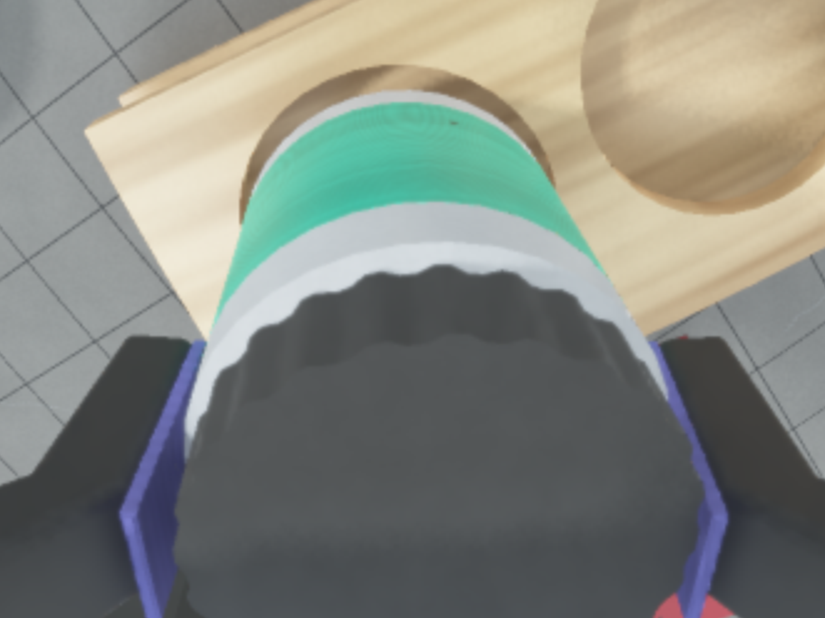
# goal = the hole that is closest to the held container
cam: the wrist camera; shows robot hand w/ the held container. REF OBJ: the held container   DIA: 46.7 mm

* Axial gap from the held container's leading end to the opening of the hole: 2.3 mm
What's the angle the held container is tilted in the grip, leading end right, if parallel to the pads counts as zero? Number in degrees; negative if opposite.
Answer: -4
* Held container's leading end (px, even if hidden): (401, 237)
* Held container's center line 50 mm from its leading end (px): (426, 427)
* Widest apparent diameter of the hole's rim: 318 px
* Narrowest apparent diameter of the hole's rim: 290 px
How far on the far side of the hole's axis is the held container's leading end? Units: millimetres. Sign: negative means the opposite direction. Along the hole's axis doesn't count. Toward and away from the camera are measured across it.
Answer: +1.7
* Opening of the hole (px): (398, 220)
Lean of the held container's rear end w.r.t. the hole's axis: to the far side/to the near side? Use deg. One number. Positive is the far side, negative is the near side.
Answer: -1
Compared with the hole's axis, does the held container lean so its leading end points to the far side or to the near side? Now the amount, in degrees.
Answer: Far side, 1 degree
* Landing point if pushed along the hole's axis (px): (401, 231)
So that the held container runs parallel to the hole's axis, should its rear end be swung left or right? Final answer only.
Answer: Left
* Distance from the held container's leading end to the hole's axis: 1.8 mm
